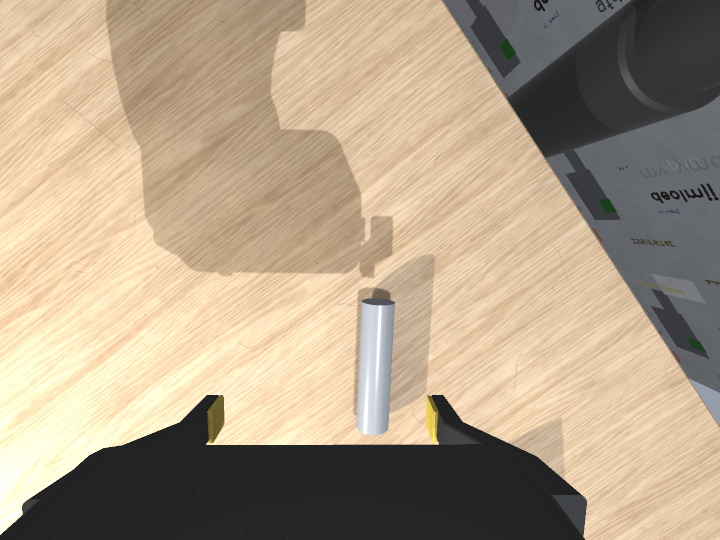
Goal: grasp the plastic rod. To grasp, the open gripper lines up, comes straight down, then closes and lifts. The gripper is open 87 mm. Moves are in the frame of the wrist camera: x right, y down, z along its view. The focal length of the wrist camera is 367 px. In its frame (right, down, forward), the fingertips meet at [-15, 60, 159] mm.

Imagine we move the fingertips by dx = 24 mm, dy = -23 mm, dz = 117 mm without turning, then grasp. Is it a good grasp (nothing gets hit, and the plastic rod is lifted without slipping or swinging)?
Yes.

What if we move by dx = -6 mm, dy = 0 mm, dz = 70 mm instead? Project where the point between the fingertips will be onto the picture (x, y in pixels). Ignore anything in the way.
[326, 366]

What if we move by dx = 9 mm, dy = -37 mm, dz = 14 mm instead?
[348, 318]
